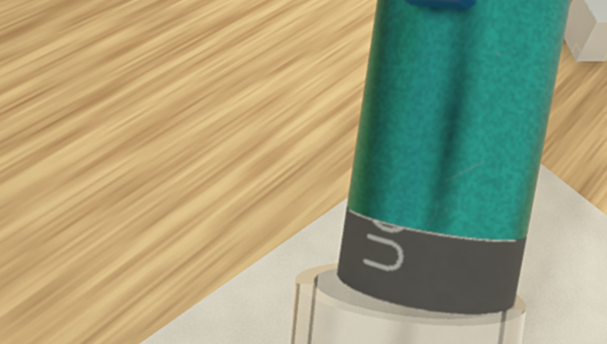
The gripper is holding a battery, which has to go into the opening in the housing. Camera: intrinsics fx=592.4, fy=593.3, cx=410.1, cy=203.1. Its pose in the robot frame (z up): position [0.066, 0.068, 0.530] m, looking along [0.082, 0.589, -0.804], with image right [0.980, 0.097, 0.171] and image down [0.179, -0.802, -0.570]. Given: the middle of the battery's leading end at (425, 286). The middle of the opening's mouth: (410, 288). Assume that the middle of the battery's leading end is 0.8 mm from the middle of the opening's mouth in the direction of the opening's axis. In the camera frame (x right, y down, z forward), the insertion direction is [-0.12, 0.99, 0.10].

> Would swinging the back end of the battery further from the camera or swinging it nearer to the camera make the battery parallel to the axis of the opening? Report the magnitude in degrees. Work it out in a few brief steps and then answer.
If it were straight, the battery would be seen about 76° from end-on
It's seen about 76° from end-on
Its back end leans 76 - 76 = 0°
Final answer: 0 degrees
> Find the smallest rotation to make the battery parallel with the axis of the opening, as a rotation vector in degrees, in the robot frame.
[-1, -2, 2]
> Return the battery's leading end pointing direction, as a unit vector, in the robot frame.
[0.03, -0.73, -0.68]
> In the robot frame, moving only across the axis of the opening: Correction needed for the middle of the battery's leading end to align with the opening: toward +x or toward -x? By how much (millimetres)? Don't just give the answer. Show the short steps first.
Move to the right ≈ -2.6 mm, along [0.99, -0.02, 0.13]
Move further from the camera ≈ 0.3 mm, along [0.10, 0.67, -0.74]
x: -2.6 × 0.99 + 0.3 × 0.1 = -2.5 mm
Final answer: -x, 2.5 mm
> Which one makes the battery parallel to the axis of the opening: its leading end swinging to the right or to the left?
Right
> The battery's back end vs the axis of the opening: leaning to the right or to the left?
Right
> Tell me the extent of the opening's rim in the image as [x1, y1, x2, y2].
[314, 265, 507, 318]
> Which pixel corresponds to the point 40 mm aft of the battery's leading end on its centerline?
(461, 67)
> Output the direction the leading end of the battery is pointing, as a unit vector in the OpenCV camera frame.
[-0.16, 0.98, 0.12]
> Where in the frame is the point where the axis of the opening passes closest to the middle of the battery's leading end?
(411, 284)
